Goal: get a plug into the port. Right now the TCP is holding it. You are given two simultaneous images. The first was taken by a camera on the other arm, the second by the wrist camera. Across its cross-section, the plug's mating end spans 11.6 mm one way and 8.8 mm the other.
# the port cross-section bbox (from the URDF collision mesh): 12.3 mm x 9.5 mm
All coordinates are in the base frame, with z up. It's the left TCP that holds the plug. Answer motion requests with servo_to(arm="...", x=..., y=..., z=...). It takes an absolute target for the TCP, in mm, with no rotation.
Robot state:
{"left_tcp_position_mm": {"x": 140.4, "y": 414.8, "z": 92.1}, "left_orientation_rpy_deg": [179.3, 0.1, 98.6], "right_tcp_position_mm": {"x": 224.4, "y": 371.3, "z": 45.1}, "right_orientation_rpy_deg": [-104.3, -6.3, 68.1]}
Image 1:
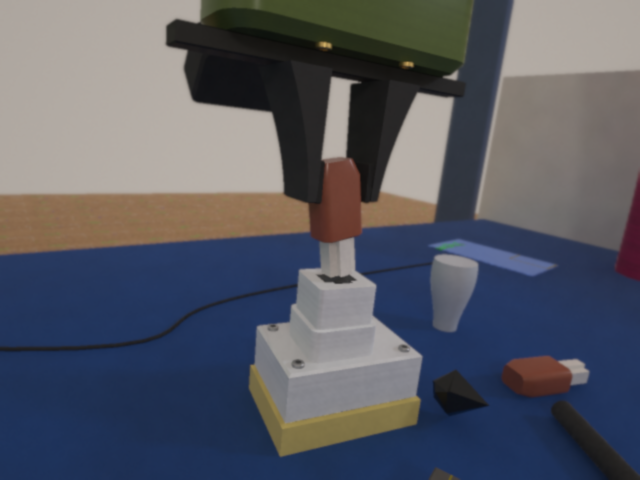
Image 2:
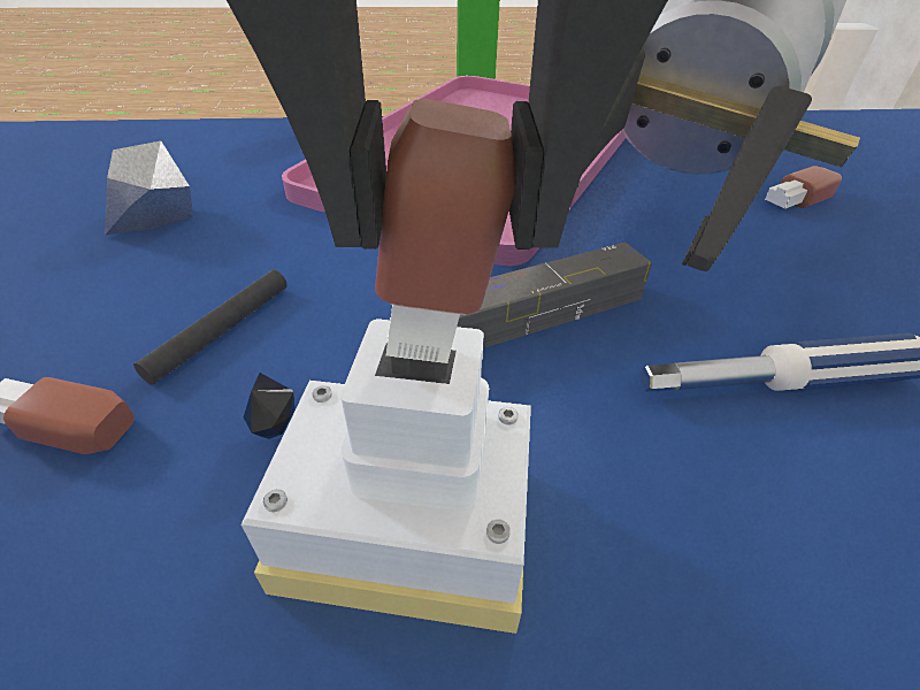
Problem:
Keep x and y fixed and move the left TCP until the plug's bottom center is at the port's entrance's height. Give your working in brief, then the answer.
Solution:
Now at {"x": 140.4, "y": 414.8, "z": 92.1}
Move by {"x": 0.0, "y": 0.0, "z": -2.9}
x: 140.4 + 0.0 = 140.4
y: 414.8 + 0.0 = 414.8
z: 92.1 - 2.9 = 89.2
Final answer: servo_to(arm="left", x=140.4, y=414.8, z=89.2)
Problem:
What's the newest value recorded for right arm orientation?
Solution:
[-104.3, -6.3, 68.1]
